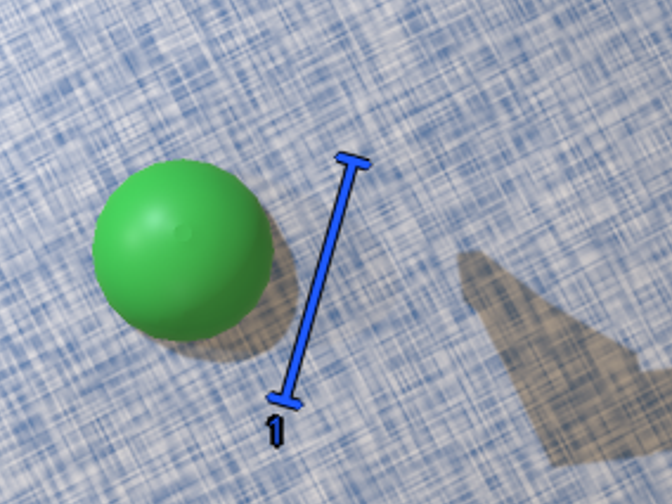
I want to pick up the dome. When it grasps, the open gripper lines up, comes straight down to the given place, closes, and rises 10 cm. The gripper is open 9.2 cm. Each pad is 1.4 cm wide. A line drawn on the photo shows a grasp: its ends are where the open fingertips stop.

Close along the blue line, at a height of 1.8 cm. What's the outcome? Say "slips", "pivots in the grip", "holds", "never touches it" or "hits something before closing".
never touches it
